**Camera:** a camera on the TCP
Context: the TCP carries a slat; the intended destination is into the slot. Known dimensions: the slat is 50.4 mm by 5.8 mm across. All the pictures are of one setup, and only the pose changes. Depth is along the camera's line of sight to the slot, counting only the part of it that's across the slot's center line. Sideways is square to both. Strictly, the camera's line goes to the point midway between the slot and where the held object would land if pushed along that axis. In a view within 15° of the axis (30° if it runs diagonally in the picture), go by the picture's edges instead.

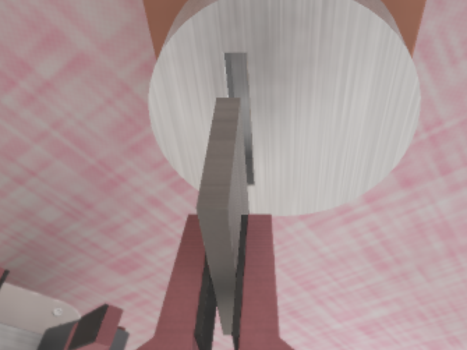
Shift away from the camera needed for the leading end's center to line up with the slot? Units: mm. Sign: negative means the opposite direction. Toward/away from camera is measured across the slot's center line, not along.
0.0

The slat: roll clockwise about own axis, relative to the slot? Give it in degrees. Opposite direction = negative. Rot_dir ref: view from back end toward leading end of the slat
0

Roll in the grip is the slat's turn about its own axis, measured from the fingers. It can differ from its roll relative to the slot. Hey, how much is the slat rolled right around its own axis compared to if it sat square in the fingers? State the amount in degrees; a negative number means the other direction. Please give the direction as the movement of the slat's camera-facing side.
0

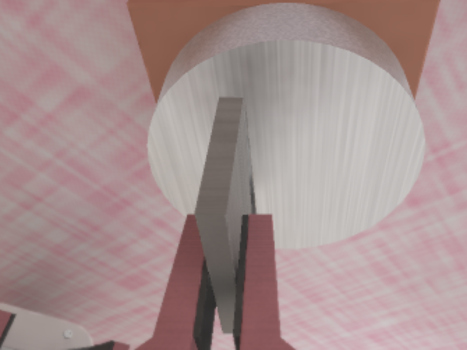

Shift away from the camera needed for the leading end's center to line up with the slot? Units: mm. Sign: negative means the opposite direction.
9.1

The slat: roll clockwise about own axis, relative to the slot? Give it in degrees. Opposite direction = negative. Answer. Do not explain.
2

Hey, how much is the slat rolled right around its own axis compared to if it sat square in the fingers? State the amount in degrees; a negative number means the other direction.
0

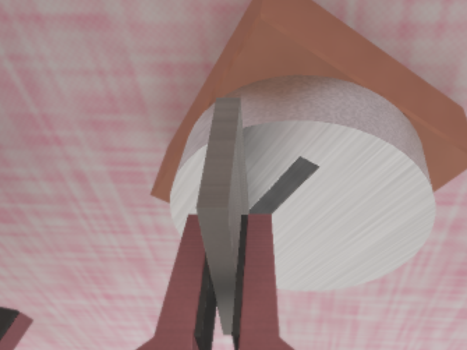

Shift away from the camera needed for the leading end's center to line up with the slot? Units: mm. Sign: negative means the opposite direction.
15.3

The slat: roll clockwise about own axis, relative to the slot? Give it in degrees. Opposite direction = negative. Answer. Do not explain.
-32

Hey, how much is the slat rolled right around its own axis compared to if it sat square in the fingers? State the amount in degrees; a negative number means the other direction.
0

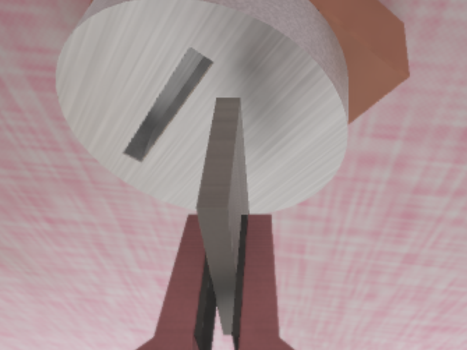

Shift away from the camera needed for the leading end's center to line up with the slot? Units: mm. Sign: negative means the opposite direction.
-1.0

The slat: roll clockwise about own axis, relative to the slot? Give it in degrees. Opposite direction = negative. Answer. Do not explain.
-36

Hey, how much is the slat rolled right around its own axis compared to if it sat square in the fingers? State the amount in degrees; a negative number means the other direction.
0

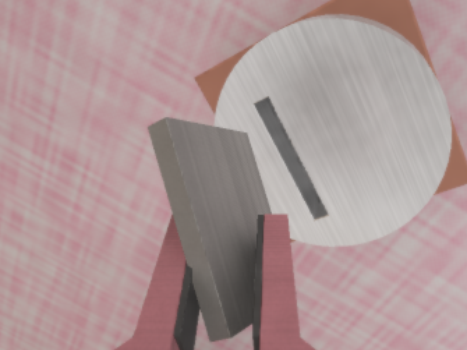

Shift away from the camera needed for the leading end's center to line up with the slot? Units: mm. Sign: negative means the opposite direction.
-2.7

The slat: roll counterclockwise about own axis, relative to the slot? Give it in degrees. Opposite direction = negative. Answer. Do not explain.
-1

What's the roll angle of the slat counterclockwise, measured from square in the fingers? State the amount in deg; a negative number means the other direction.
19

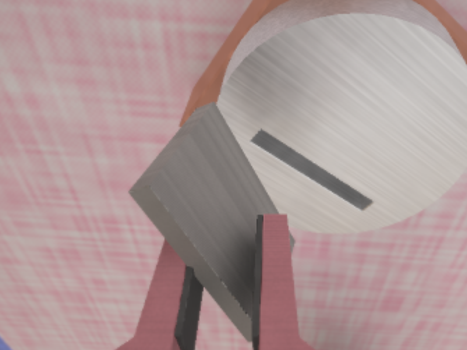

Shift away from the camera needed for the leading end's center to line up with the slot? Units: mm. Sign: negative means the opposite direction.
13.5

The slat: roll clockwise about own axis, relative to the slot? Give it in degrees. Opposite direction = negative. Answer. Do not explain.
26

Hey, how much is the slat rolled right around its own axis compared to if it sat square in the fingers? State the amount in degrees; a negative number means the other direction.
-26
